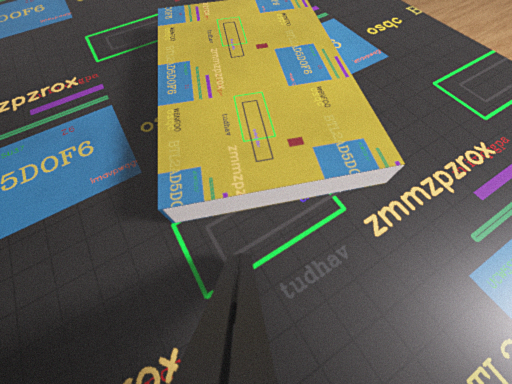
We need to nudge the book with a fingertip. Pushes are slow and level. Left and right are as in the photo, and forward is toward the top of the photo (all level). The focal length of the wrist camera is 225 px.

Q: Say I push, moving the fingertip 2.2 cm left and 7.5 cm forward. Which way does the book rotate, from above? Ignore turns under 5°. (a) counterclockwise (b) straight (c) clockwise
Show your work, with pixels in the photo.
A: The push goes from [240, 262] to [211, 147].
In the photo, it goes mostly up.
The center of mass is at [252, 81].
The push's line passes left of the center of mass.
Pushing up, left of the center of mass, turns it clockwise.
Answer: c
